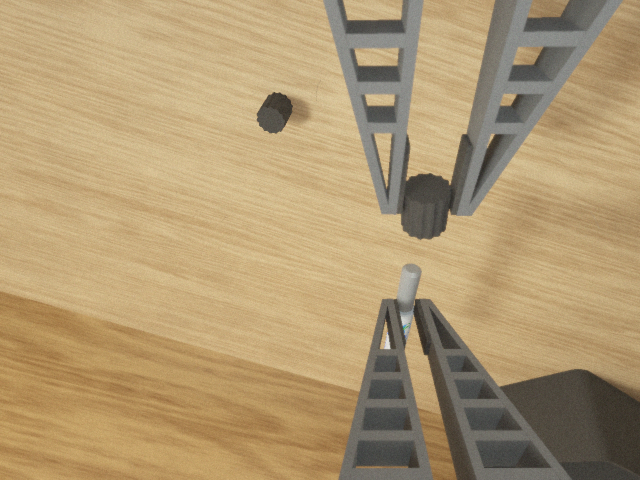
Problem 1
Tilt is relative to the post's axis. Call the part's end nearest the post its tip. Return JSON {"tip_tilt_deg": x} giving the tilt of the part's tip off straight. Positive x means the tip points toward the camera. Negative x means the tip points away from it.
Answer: {"tip_tilt_deg": -6}

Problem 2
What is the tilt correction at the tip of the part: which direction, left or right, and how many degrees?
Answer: Left, 5°

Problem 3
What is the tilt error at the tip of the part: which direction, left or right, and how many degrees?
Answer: Right, 5°

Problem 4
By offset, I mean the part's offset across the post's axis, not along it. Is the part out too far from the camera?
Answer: No

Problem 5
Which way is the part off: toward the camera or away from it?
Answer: Toward the camera, 2.6 mm.
